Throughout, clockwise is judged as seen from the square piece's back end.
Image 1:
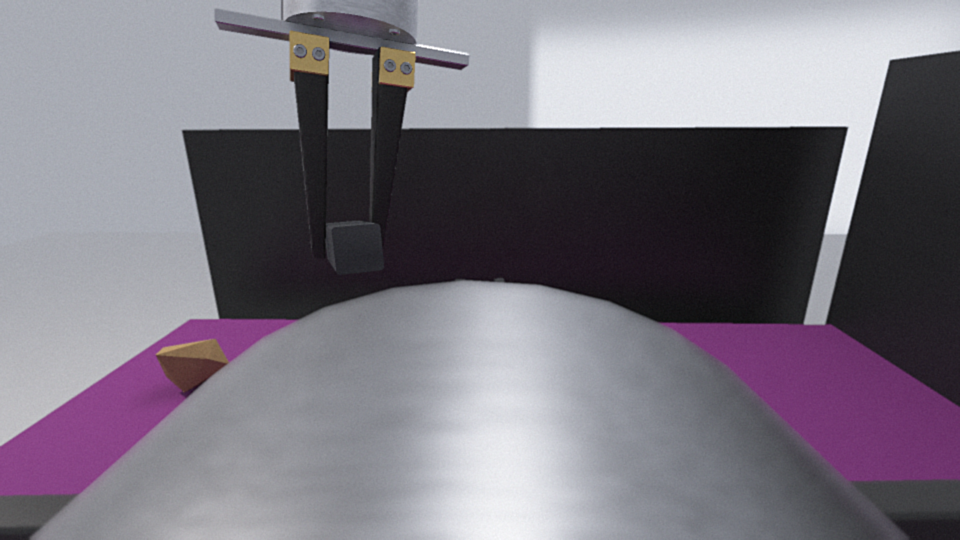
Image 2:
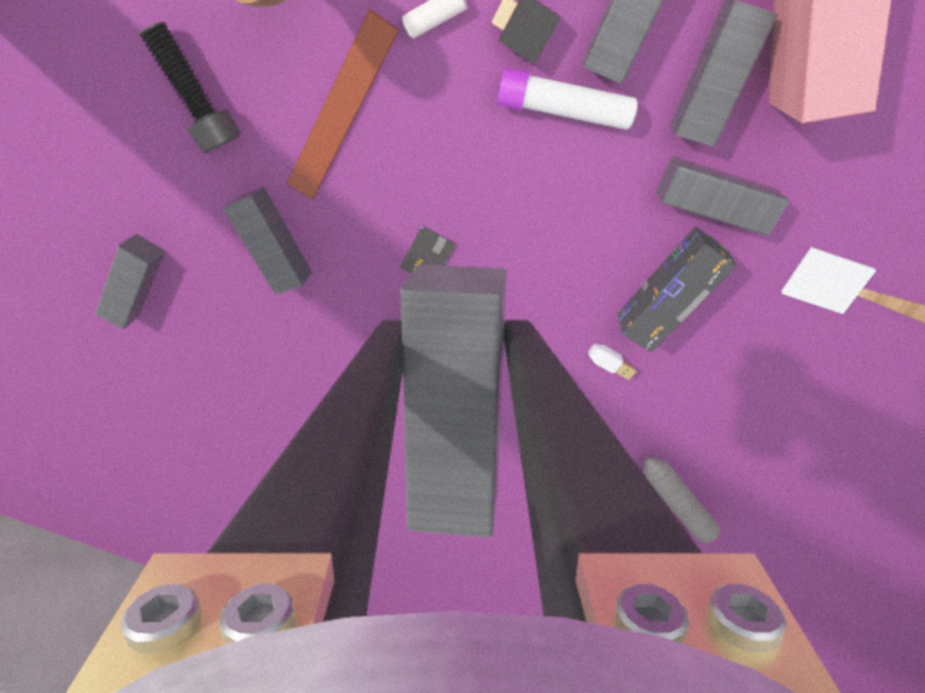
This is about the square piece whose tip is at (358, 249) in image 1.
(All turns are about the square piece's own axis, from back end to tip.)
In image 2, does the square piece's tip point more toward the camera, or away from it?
Away
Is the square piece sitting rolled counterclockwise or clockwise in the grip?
Clockwise
